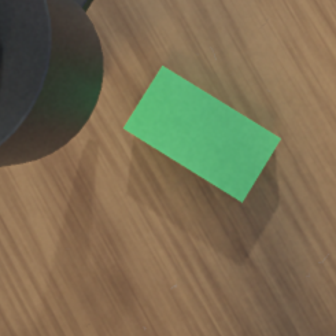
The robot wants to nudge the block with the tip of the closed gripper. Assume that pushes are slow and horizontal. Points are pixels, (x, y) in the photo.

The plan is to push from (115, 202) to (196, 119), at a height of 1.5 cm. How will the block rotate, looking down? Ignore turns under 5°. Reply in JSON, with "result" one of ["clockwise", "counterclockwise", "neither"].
{"result": "clockwise"}
